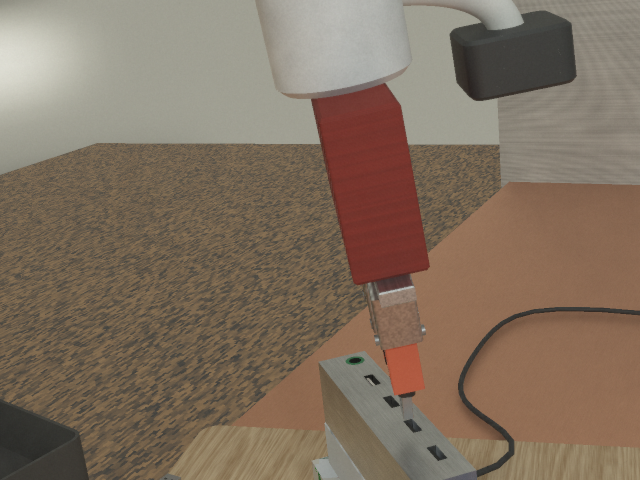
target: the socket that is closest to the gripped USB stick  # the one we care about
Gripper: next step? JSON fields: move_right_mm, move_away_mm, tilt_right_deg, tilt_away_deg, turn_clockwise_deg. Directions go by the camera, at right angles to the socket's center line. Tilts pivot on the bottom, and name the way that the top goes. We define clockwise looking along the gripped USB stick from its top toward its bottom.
{"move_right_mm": 2.3, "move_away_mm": 6.1, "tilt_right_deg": 0, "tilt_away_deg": 1, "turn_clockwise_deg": -15}
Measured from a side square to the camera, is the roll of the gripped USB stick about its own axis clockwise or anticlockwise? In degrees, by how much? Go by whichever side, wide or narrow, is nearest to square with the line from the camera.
anticlockwise, 6 deg
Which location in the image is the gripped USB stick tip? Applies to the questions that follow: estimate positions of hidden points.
(406, 412)
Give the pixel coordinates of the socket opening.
(412, 425)
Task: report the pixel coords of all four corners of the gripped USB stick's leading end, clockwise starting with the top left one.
(400, 406), (409, 405), (413, 418), (403, 419)
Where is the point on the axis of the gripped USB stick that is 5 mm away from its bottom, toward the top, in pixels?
(406, 403)
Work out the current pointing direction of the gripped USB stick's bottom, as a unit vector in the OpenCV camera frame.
[0.10, 0.94, 0.32]
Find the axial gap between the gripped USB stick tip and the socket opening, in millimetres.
10 mm
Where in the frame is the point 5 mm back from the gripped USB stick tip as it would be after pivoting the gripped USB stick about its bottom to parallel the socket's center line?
(405, 402)
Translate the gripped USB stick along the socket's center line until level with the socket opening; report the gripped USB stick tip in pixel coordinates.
(408, 432)
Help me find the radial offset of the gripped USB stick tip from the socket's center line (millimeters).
7 mm
